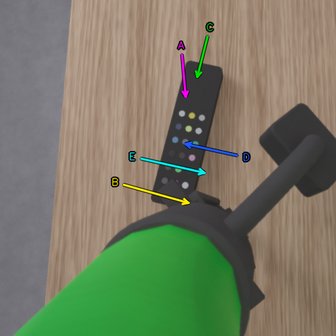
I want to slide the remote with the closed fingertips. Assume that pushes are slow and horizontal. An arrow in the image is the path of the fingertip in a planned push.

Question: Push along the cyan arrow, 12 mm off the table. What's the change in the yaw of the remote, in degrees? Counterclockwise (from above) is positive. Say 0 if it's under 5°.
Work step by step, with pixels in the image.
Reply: The push goes from (141, 158) to (204, 172).
In the image, it goes mostly right.
The center of mass is at (189, 133).
The push's line passes below the center of mass.
Pushing right, below the center of mass, turns it counterclockwise.
Answer: 37
